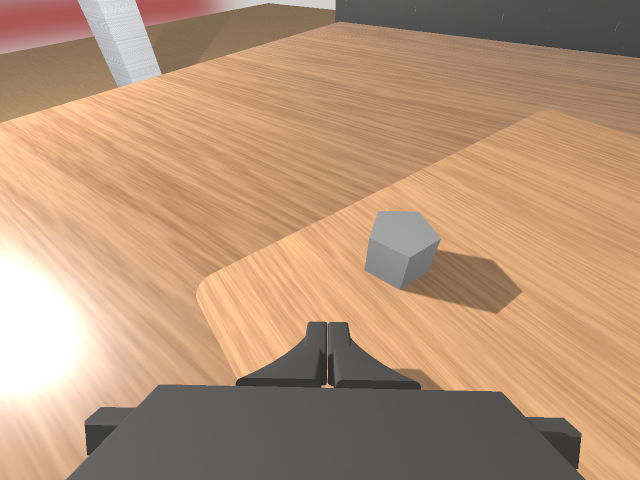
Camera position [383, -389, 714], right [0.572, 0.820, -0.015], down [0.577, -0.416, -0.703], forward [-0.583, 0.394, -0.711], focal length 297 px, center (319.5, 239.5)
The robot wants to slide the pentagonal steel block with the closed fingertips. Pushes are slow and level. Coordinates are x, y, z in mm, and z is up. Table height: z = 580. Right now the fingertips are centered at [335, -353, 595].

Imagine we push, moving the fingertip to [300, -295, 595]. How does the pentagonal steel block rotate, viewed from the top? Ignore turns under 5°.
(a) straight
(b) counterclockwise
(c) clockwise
c

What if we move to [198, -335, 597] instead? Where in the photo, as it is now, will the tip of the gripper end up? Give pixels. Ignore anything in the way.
[236, 174]

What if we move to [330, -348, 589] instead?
[331, 327]

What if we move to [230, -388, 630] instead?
[148, 180]

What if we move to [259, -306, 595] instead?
[319, 204]
